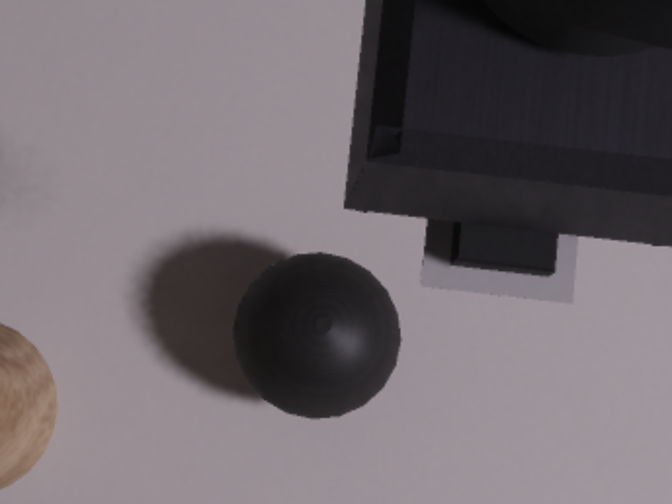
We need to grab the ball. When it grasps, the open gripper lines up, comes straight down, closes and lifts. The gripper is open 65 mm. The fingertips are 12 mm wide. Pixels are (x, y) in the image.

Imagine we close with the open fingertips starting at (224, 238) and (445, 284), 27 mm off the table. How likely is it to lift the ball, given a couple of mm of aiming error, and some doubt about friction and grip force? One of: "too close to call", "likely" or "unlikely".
unlikely
